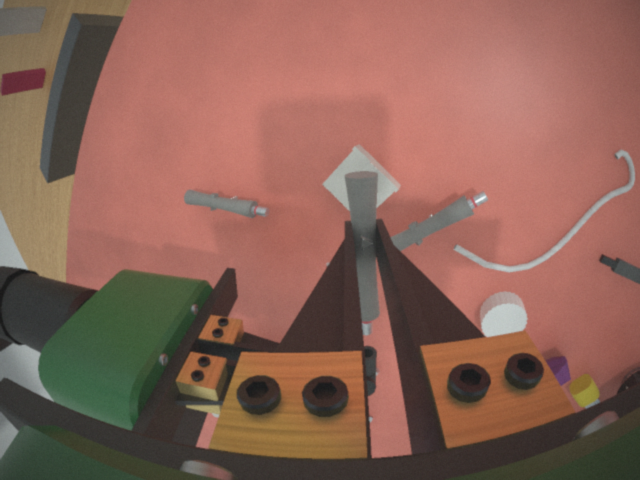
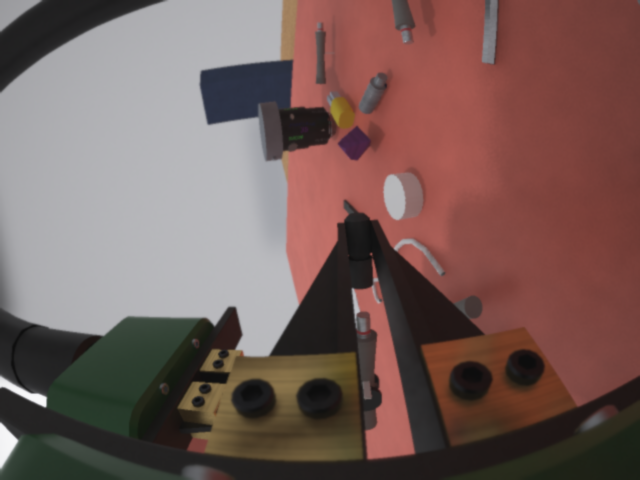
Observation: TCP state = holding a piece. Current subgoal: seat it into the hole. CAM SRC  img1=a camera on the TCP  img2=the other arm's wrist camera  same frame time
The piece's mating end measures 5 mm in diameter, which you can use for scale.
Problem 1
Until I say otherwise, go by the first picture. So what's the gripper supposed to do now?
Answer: It's lined up and straight, so push it straight in.
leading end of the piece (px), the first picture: [366, 331]
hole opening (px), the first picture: [366, 352]
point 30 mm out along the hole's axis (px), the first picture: [365, 291]
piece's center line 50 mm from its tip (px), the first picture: [362, 201]
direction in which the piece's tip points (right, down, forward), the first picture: [0.09, 0.91, 0.40]
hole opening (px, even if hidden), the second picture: [361, 284]
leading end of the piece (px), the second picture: [363, 314]
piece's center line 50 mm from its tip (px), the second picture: [366, 410]
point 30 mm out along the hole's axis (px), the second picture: [364, 355]
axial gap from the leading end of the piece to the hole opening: 11.7 mm
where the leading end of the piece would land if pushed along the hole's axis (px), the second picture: [361, 284]
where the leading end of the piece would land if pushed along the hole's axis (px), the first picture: [366, 352]
